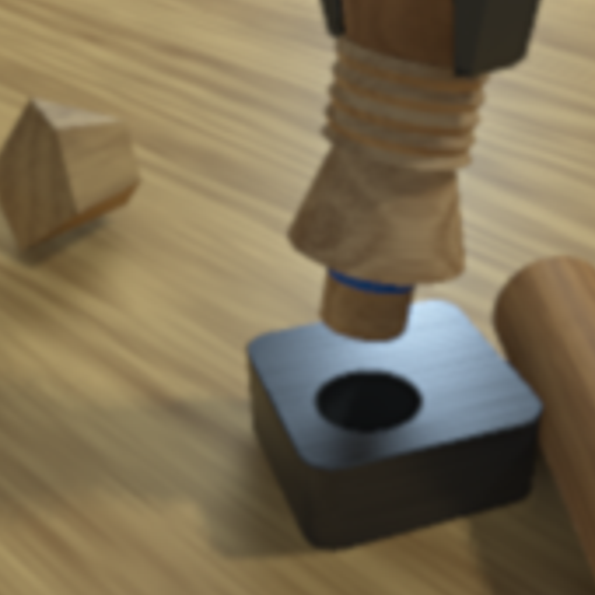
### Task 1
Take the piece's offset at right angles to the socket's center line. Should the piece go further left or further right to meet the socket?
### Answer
right
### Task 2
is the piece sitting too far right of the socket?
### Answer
no
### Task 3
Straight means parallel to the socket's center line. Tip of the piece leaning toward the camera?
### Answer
Yes
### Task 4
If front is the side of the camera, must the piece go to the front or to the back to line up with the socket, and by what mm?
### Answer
To the front, 12.9 mm.
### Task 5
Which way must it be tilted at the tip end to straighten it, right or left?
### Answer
right
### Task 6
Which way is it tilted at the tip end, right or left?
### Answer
left
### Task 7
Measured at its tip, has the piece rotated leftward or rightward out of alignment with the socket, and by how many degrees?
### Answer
Leftward, 10°
